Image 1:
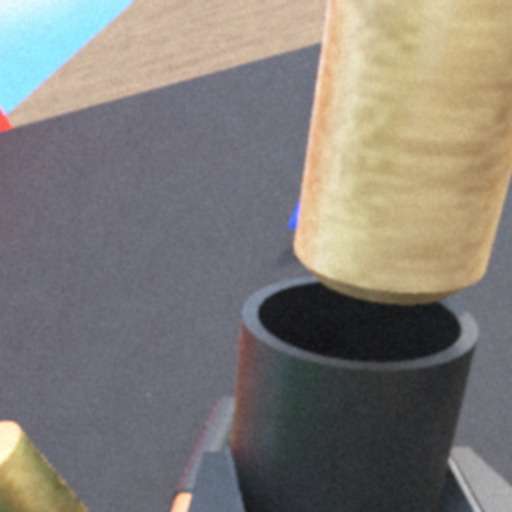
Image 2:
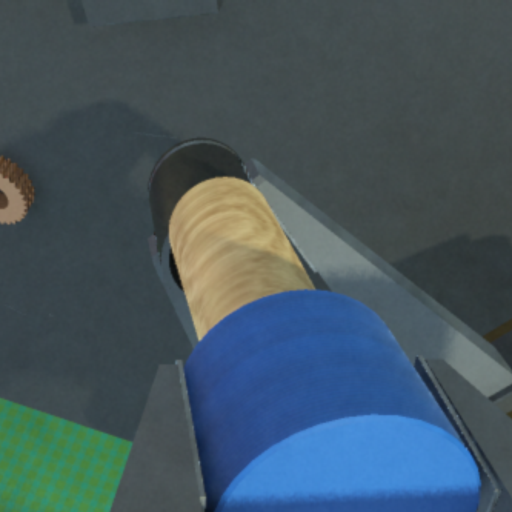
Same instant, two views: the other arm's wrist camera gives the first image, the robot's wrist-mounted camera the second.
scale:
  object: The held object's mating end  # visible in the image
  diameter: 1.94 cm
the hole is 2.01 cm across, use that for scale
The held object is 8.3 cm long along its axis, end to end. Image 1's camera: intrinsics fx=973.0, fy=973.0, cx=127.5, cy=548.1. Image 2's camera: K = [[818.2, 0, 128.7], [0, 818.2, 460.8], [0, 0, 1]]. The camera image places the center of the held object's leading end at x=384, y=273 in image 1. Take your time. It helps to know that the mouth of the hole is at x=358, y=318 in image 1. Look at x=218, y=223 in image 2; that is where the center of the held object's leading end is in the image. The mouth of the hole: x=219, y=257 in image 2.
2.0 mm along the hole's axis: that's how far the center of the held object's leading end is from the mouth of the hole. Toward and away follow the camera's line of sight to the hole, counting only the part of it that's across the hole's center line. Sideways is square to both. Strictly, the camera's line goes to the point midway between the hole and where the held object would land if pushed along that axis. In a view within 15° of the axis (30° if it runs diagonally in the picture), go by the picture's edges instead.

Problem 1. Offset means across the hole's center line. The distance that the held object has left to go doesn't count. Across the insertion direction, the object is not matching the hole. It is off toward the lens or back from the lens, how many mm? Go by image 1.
Back from the lens, 7.7 mm.
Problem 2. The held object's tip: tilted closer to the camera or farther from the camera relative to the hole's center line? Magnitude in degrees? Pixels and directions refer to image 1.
farther, 1°
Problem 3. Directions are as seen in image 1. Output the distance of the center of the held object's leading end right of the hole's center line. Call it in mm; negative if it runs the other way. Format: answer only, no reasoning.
1.9
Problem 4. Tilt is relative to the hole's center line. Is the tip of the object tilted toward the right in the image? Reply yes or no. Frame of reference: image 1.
no
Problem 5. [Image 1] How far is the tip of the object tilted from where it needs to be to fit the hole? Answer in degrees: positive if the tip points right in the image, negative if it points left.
-2°
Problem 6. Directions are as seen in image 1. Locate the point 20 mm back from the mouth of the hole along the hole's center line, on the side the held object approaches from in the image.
x=391, y=103
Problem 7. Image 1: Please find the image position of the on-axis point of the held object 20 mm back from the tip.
x=427, y=64
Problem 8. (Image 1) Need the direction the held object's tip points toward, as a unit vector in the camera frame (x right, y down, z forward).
[-0.03, 0.79, 0.61]
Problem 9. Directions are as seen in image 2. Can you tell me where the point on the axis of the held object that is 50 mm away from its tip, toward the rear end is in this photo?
x=277, y=366
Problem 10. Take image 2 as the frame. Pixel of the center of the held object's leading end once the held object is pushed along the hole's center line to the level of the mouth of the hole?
x=216, y=219
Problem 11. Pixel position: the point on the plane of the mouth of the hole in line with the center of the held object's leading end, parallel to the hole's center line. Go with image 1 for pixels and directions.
x=381, y=291
